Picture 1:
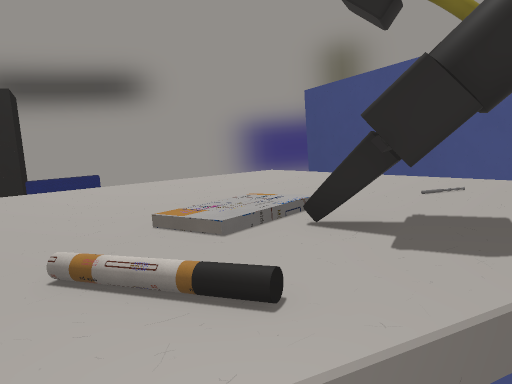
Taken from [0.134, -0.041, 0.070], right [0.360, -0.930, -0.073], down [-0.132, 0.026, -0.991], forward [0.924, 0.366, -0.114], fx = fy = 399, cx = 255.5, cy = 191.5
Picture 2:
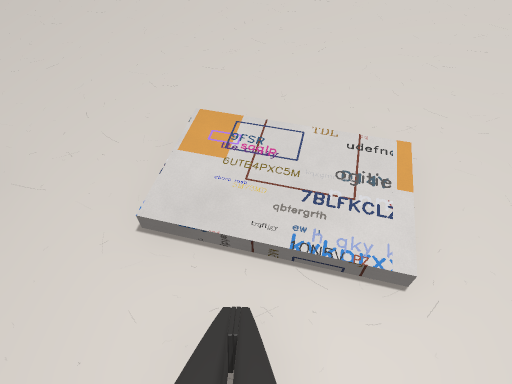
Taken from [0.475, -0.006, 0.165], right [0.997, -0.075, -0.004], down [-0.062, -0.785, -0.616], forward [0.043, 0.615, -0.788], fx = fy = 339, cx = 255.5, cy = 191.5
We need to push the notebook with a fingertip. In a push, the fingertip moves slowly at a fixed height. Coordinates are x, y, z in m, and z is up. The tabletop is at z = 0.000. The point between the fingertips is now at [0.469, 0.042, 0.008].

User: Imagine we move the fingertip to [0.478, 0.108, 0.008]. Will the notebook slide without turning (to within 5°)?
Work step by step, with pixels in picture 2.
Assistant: The push goes from [236, 323] to [246, 204].
In picture 2, it goes mostly up.
The center of mass is at [284, 182].
The push's line passes left of the center of mass.
Pushing up, left of the center of mass, turns it clockwise.
Answer: No
